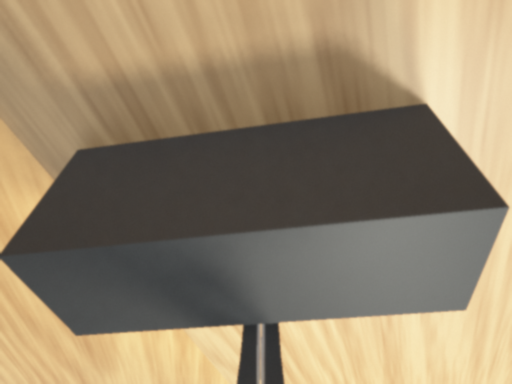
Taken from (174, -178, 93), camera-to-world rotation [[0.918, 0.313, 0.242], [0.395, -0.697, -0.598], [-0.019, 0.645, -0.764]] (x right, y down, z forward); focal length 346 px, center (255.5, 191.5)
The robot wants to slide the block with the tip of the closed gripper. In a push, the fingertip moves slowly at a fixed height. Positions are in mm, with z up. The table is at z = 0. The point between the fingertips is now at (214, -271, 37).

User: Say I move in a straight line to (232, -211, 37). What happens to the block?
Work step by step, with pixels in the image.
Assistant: The push goes from (261, 323) to (439, 216).
In the image, it goes mostly right.
The center of mass is at (249, 220). Projected to the push's height, it's at (247, 263).
The push's line passes below the center of mass.
Pushing right, below the center of mass, turns it counterclockwise.
Answer: It slides, and turns counterclockwise by about 25° (seen from above).

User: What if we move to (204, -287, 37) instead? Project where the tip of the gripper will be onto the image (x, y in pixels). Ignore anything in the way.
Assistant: (214, 339)
